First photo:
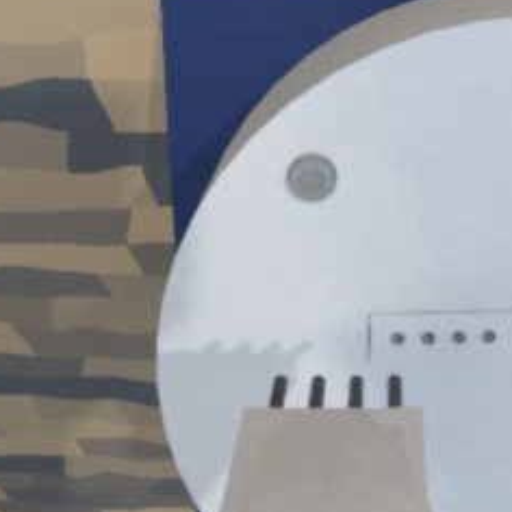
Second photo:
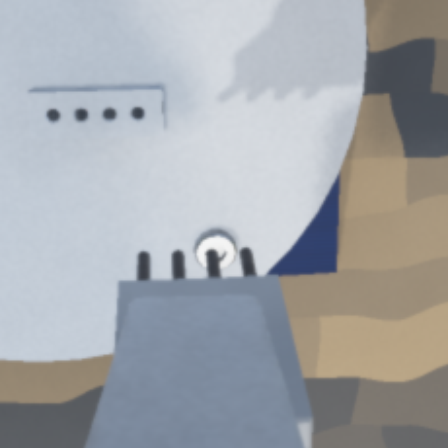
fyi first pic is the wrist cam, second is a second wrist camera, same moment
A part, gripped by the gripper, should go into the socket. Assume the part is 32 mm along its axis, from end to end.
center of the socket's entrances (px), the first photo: (443,339)
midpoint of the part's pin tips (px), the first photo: (337,381)
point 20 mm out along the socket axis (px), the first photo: (453,425)
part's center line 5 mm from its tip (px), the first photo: (335,407)
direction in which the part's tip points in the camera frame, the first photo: [0.05, -0.18, 0.98]
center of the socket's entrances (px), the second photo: (95,114)
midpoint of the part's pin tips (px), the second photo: (194,254)
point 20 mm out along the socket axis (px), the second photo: (85,178)
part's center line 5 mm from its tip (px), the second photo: (196,277)
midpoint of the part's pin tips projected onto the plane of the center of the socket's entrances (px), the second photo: (186,166)
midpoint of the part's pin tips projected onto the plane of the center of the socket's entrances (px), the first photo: (345,282)
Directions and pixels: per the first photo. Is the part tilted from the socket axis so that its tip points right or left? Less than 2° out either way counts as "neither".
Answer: neither
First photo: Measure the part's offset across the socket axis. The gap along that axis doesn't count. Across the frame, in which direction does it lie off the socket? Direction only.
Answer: left
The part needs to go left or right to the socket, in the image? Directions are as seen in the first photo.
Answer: Right
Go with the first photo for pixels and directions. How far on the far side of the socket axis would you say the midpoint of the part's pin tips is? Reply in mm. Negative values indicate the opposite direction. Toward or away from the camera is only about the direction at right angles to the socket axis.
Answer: -7.5
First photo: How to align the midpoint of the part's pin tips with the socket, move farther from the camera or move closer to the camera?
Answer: farther
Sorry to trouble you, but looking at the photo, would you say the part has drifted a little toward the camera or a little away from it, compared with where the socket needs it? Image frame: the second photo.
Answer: away
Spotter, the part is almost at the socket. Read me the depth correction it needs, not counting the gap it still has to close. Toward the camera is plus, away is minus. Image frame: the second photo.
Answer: +6.6 mm
